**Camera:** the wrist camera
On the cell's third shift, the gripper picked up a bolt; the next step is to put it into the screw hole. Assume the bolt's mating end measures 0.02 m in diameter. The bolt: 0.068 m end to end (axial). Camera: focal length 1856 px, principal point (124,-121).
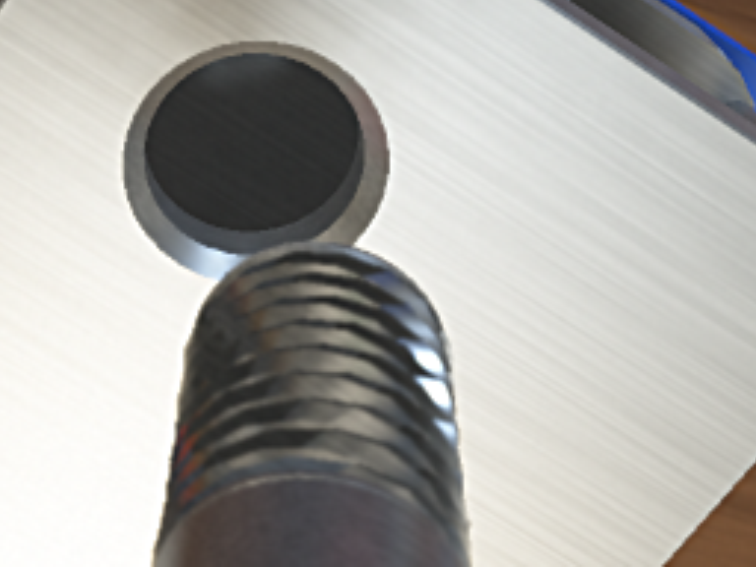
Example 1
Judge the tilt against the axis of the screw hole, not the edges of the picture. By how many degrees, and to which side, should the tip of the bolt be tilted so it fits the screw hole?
7° to the left
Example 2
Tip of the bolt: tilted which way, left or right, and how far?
7° to the right
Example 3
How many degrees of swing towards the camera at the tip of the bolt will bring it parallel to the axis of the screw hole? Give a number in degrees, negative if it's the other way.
1
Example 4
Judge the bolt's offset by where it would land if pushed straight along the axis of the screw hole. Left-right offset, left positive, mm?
-2 mm
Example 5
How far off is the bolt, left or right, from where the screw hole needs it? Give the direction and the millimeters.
2 mm right
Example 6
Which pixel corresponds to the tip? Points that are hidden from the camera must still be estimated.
(318,354)
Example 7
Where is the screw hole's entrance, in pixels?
(255,165)
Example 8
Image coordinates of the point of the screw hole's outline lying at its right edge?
(366,147)
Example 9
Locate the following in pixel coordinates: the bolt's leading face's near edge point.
(300,245)
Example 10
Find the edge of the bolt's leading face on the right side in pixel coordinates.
(440,342)
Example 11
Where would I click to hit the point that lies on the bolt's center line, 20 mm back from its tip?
(313,516)
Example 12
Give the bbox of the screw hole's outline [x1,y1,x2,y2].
[144, 61, 367, 266]
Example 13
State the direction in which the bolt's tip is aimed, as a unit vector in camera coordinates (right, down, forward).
[0.12, -0.28, 0.95]
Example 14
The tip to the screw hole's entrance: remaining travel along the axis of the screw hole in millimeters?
33 mm
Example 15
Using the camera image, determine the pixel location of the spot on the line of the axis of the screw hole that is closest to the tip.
(285,354)
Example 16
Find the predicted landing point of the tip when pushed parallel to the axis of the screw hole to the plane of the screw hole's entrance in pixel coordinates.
(282,165)
